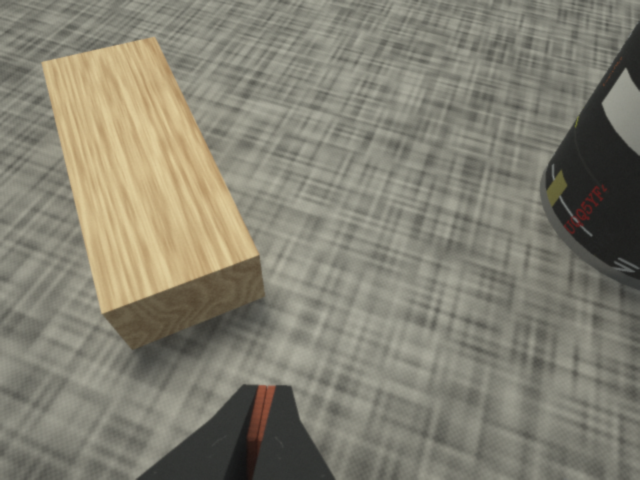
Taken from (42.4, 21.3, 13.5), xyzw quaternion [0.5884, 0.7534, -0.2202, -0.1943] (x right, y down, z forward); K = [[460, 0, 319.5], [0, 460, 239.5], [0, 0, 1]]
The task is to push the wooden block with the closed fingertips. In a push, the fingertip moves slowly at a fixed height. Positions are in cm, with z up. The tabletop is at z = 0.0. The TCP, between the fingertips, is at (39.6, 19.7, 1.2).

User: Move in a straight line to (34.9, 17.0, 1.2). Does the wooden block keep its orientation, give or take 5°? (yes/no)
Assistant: no

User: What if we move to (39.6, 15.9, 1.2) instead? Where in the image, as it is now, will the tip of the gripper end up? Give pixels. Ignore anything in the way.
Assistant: (132, 369)

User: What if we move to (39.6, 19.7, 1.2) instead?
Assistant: (268, 405)
